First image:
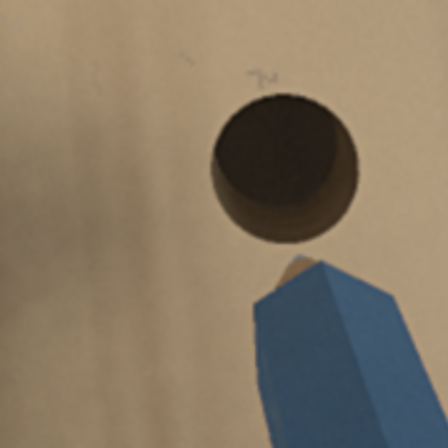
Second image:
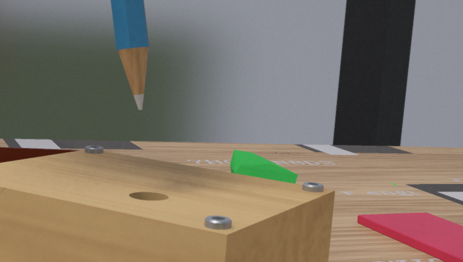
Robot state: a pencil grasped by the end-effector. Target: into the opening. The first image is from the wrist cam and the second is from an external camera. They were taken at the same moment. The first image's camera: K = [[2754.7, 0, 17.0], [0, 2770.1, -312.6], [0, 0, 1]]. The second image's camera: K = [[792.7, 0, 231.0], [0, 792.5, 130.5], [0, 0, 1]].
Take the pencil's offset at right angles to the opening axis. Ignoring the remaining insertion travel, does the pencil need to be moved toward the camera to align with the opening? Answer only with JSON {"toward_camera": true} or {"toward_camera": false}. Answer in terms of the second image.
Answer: {"toward_camera": true}
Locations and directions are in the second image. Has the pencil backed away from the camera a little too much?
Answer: Yes
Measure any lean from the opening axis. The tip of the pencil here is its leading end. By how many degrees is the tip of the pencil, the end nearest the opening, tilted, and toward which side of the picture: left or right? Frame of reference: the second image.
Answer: 10° to the right
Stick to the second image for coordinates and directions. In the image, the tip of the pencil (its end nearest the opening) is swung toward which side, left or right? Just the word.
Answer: right
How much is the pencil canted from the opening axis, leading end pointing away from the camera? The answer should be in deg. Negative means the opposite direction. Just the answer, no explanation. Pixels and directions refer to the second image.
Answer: -4
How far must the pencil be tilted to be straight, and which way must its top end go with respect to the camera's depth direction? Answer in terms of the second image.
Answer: 4 degrees, top end toward the camera
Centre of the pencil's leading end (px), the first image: (299, 261)
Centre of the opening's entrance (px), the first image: (285, 168)
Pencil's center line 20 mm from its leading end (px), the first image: (330, 354)
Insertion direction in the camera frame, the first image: [0.08, 0.12, 0.99]
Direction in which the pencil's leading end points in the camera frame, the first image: [0.01, -0.07, 1.00]
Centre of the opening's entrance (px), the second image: (148, 196)
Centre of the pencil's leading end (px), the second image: (140, 109)
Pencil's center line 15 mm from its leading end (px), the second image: (134, 56)
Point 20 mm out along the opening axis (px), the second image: (153, 125)
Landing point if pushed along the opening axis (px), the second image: (135, 193)
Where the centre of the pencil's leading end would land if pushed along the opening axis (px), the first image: (291, 233)
